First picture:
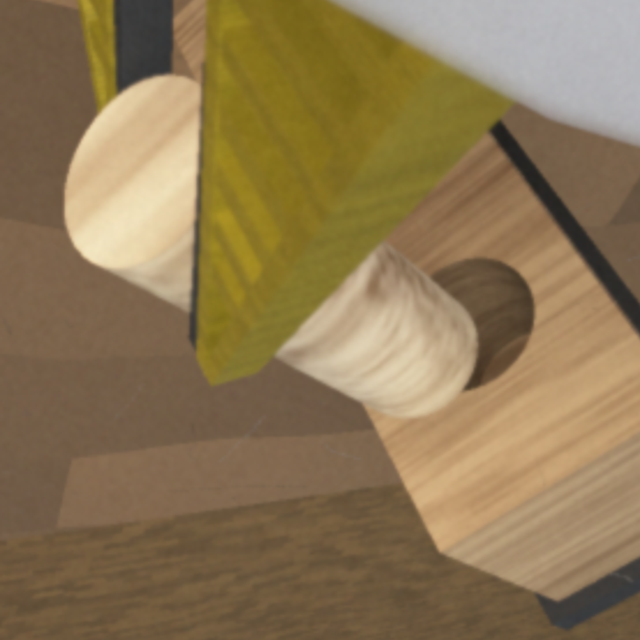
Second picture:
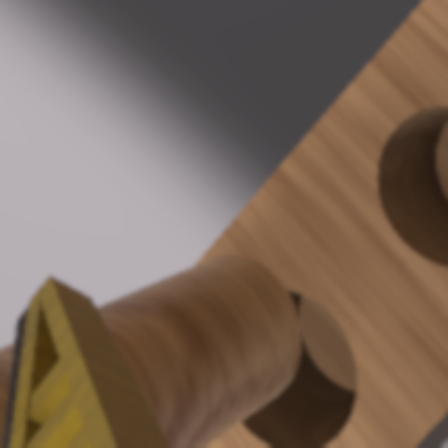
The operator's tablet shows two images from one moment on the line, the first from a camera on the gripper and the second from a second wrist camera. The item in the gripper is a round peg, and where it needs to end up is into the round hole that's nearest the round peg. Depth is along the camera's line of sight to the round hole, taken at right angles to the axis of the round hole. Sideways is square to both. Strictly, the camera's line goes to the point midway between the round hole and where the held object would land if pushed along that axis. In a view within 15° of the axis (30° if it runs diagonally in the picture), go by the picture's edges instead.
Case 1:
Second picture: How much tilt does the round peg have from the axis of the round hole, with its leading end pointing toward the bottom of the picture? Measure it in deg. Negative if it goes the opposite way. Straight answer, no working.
-1

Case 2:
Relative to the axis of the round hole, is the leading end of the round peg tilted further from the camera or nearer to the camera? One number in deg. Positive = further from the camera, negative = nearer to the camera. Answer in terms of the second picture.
-3

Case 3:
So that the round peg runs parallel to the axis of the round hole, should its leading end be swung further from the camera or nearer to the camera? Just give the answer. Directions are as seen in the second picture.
Further

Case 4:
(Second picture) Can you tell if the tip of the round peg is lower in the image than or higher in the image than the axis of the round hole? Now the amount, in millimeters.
Higher, 6 mm

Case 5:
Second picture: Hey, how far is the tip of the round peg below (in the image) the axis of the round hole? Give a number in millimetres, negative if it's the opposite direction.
-6

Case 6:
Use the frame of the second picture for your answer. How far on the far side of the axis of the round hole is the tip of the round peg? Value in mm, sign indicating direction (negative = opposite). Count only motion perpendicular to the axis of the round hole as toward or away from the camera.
2

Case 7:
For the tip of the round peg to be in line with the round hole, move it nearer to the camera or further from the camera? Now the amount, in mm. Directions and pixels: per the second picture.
Nearer, 2 mm

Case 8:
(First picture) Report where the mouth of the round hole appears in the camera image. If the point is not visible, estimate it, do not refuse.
[463, 324]

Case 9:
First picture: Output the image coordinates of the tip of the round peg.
[413, 354]

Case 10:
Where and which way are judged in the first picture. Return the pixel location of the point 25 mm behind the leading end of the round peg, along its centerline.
[306, 282]

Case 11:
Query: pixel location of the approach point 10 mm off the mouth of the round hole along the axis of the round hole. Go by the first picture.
[426, 291]

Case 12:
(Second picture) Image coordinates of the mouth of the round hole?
[286, 369]

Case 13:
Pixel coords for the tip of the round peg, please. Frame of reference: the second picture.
[237, 328]

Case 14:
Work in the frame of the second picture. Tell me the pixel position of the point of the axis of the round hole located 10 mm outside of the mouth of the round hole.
[249, 393]

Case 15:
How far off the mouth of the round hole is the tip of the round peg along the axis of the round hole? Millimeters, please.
2 mm

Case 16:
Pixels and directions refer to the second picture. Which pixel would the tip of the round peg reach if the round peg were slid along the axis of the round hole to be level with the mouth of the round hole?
[244, 324]

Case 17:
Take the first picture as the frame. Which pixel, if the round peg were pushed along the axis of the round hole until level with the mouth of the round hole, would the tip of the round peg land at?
[420, 359]
